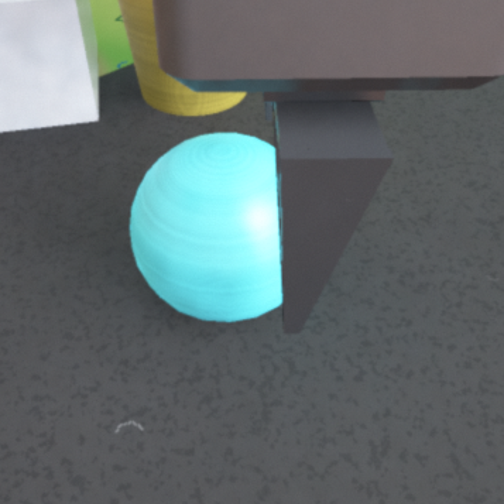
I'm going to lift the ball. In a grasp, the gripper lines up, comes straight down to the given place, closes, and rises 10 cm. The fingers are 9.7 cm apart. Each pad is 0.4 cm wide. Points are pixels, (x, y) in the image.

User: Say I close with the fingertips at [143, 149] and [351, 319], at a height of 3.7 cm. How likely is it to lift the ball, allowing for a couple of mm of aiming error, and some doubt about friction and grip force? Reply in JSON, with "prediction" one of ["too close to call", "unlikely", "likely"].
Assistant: {"prediction": "likely"}
